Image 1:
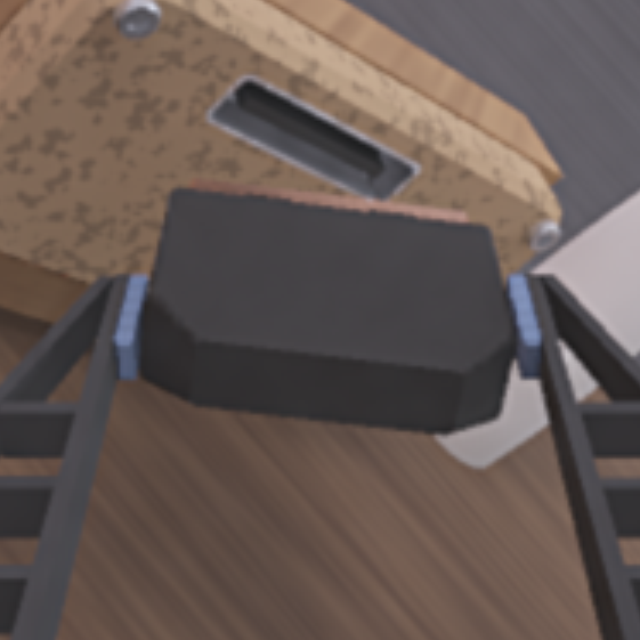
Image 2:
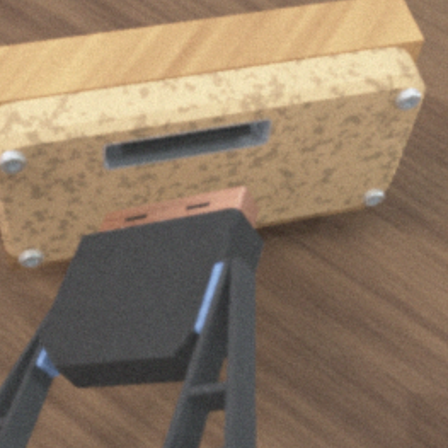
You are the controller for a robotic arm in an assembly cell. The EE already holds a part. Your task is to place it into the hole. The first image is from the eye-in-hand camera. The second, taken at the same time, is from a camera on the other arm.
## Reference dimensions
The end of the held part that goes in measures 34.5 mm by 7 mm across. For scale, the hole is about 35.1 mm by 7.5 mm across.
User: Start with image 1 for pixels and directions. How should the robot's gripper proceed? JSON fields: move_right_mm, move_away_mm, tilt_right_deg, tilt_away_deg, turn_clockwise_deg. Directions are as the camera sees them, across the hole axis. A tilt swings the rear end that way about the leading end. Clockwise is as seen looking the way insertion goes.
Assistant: {"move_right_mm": 3.3, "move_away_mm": 4.4, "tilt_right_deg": 10, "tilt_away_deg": 28, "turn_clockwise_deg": 34}

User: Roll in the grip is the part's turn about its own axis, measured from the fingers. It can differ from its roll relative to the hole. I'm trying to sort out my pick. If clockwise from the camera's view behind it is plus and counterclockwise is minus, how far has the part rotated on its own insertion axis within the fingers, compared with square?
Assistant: 8.0°

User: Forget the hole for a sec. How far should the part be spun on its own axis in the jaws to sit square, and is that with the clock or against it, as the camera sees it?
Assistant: 8.0 degrees against the clock
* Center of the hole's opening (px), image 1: (318, 144)
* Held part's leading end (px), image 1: (326, 219)
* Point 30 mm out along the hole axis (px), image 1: (401, 313)
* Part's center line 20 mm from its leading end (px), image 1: (326, 297)
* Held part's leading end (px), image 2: (180, 210)
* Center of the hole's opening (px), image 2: (188, 144)
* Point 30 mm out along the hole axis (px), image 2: (225, 262)
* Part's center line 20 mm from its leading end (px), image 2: (151, 290)
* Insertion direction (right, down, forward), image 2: [-0.25, -0.84, 0.48]
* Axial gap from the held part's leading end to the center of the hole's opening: 15.5 mm
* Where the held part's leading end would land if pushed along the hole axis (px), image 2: (162, 151)
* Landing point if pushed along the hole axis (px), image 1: (286, 135)
